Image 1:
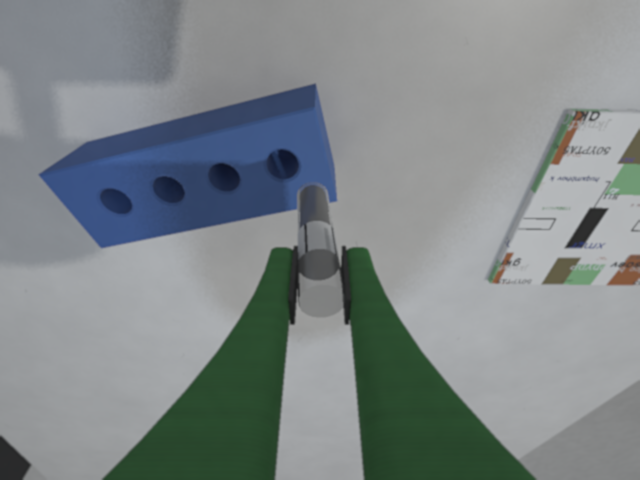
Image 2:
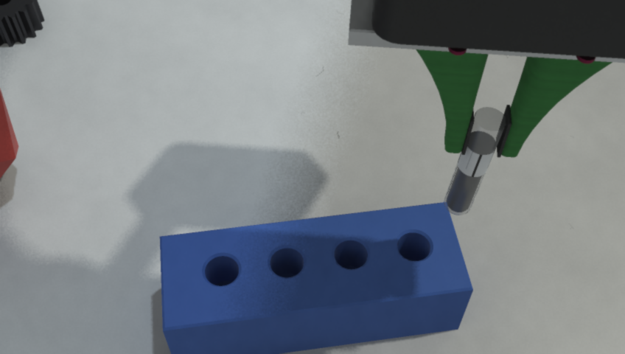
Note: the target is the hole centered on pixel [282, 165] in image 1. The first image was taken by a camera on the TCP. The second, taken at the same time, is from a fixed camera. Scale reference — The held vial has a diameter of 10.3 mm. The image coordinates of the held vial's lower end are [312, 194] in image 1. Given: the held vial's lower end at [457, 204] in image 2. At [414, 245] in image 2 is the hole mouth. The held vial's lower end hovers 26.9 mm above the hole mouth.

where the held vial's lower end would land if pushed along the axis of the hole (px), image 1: [313, 160]

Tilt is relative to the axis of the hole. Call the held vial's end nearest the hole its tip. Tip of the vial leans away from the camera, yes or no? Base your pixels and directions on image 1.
Yes

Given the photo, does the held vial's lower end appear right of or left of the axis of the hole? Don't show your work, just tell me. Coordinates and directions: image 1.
right

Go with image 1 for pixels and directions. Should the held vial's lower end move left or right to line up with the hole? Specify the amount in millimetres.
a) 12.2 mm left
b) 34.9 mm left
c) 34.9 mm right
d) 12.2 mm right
a
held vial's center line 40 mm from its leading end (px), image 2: [484, 134]
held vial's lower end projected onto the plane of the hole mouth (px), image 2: [446, 242]
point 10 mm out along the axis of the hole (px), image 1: [280, 177]
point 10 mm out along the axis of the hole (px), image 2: [417, 232]

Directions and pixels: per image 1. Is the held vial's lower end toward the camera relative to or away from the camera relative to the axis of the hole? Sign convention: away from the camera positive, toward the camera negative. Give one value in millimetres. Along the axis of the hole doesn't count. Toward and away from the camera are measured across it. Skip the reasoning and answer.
-4.4

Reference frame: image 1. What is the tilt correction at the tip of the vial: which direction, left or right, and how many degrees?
Right, 3°

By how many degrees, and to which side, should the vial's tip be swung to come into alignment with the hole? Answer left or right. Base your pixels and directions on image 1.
3 degrees, right

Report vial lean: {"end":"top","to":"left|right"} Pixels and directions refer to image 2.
{"end":"top","to":"right"}

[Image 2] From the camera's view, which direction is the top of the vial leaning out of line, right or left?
Right
